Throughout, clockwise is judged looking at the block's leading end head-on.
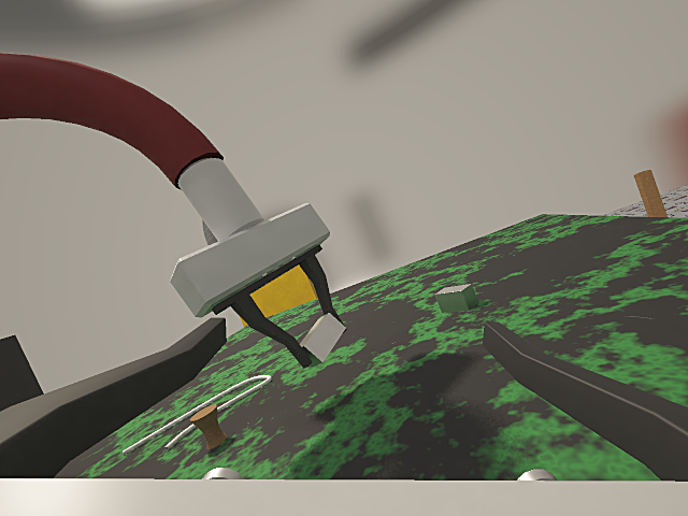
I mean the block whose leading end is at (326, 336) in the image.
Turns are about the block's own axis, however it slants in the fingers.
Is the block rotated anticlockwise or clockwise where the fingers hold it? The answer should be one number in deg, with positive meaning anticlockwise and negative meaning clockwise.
+12

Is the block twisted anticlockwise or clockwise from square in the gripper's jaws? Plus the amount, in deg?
anticlockwise, 12°
